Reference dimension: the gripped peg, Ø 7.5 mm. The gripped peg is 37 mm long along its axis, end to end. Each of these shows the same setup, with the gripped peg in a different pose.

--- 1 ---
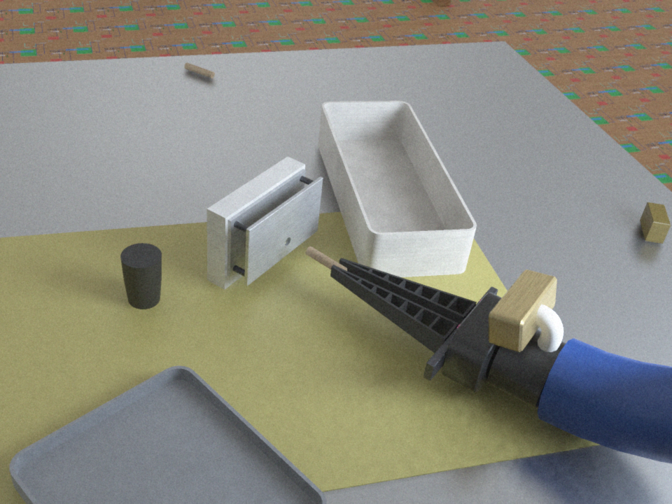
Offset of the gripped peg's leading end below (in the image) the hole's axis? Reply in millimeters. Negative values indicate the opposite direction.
-1.2

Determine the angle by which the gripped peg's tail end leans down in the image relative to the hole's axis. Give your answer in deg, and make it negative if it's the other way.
4

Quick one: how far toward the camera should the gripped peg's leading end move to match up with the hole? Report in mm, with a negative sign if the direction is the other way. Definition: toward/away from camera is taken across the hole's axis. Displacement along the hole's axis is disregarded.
-1.0
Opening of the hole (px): (287, 241)
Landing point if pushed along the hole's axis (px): (287, 240)
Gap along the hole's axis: 20.5 mm

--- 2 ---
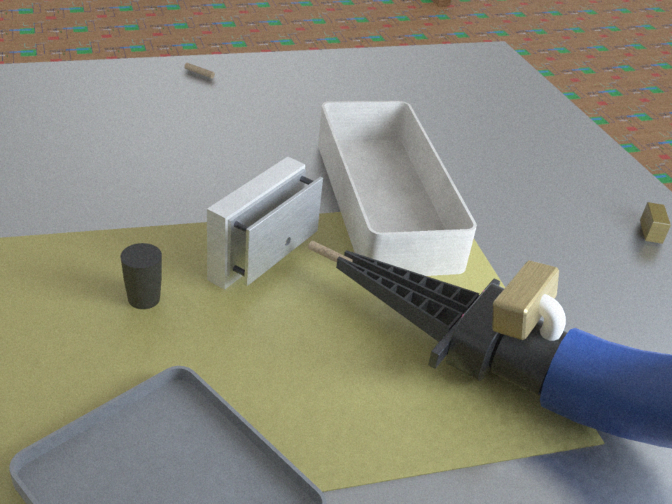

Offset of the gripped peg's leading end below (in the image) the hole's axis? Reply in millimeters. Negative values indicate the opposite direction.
-5.9

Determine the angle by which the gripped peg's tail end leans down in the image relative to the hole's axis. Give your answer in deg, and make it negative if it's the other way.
-1

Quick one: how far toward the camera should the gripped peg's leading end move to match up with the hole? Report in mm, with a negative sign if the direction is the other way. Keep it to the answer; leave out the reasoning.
5.5
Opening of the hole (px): (287, 241)
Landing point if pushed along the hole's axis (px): (293, 236)
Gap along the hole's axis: 16.8 mm

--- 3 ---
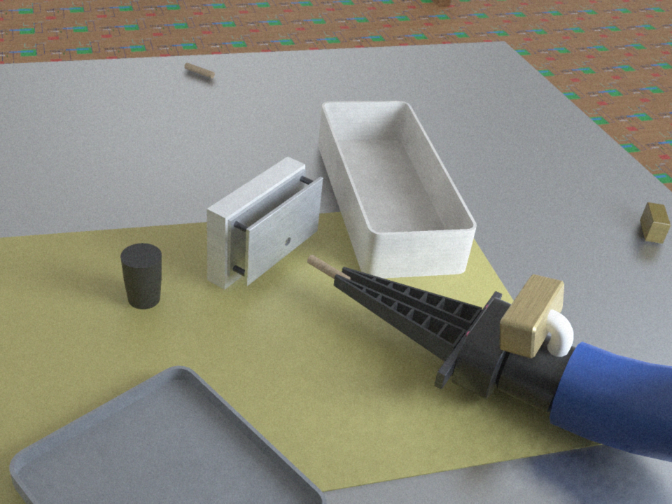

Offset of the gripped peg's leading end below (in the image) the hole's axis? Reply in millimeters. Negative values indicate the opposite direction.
4.2

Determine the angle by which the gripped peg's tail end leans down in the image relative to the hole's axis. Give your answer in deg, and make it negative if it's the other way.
4

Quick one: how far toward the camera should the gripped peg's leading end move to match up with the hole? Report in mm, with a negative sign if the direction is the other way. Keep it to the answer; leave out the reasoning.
-6.0
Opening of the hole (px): (287, 241)
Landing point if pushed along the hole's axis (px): (282, 244)
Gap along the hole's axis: 27.1 mm

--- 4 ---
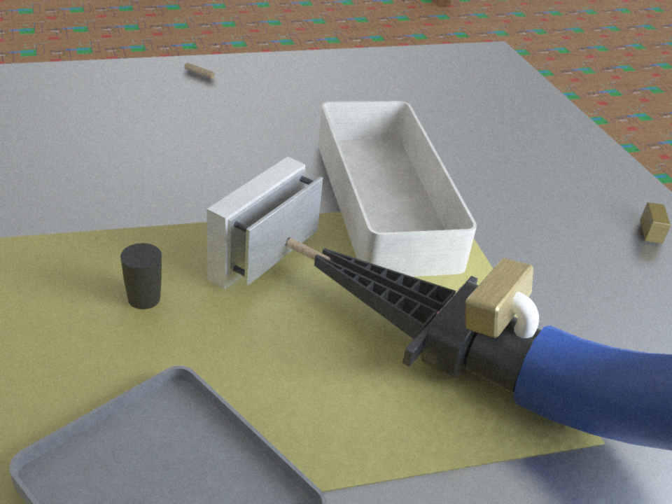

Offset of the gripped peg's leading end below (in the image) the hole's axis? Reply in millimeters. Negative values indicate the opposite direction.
0.0

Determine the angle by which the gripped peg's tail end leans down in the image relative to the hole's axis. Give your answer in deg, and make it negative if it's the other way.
0

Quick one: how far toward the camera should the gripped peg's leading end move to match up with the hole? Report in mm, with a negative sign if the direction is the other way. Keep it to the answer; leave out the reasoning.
0.0
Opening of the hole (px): (287, 241)
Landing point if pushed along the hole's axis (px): (287, 241)
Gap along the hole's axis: 1.6 mm

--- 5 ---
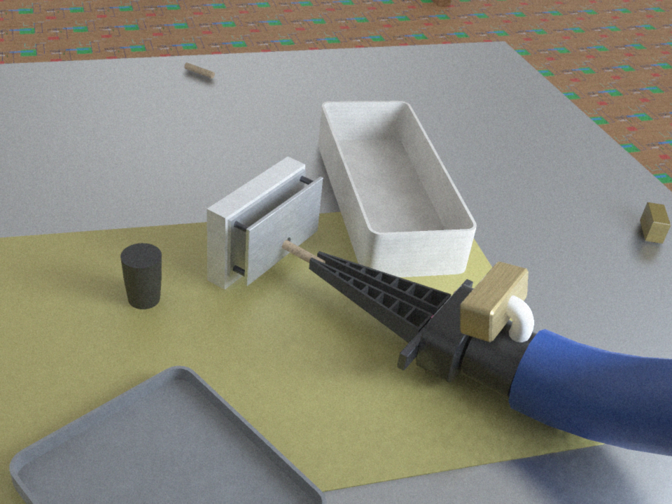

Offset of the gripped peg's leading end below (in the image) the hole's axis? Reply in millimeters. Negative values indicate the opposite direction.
2.9

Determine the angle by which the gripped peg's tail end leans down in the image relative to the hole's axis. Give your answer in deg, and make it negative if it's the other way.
2

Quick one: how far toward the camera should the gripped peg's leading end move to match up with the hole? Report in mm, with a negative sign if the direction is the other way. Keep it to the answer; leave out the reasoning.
-3.4
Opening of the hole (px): (287, 241)
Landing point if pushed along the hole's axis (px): (284, 244)
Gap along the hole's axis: 0.3 mm

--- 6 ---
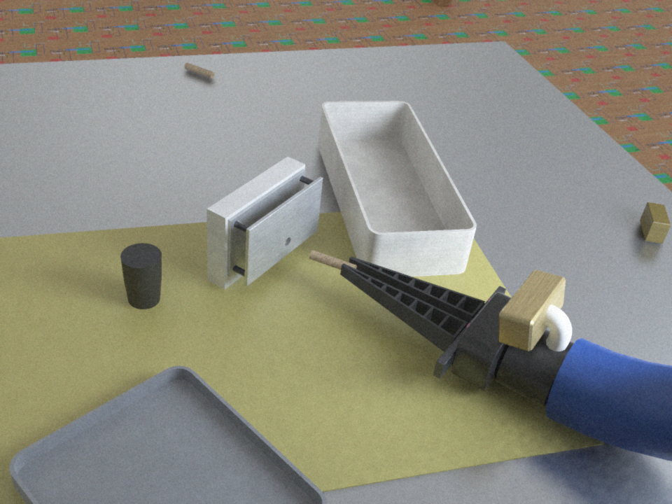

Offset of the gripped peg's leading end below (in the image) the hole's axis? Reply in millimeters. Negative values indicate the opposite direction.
0.7

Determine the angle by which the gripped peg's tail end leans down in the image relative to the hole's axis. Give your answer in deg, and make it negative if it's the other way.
-7

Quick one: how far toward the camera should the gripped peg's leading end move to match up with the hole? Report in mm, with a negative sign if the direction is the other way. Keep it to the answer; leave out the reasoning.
-1.0
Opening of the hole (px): (287, 241)
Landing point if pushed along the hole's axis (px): (286, 242)
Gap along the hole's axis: 24.0 mm
